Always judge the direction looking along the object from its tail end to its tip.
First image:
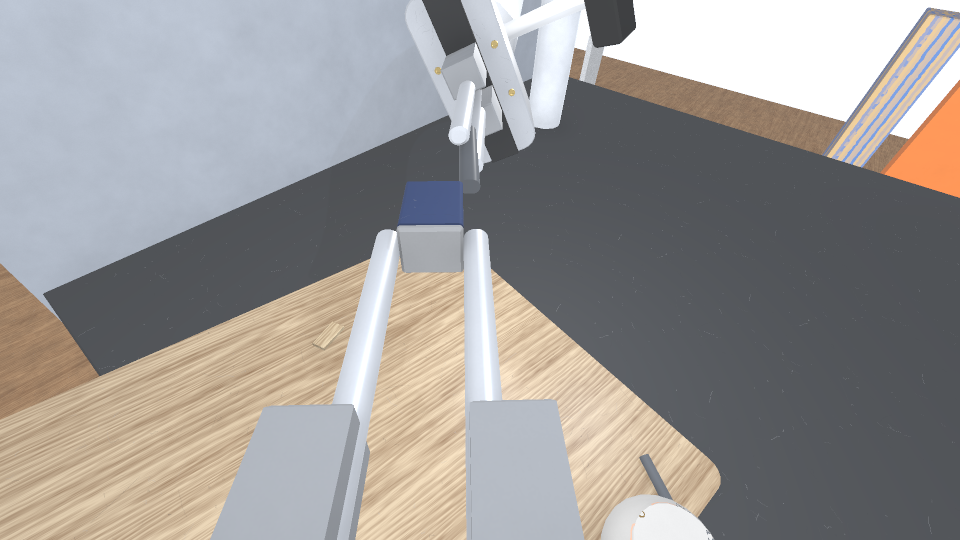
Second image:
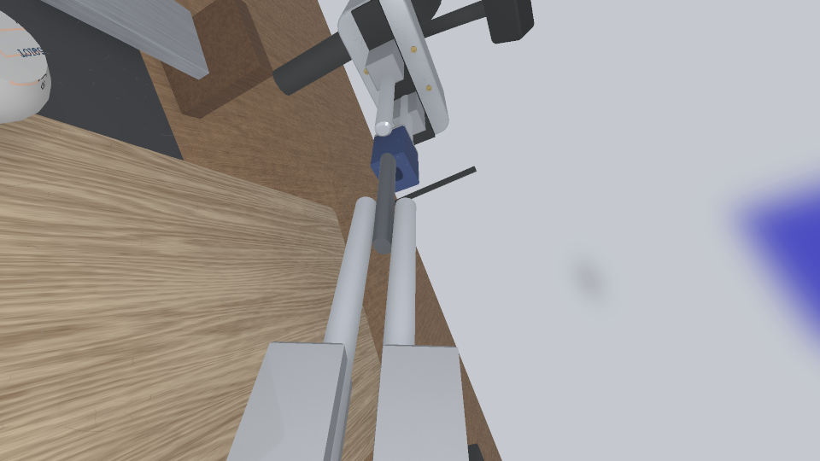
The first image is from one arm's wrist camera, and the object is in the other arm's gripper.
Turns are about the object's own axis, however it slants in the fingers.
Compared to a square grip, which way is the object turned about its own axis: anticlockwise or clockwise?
anticlockwise
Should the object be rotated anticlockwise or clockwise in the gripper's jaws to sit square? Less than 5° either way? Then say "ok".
clockwise
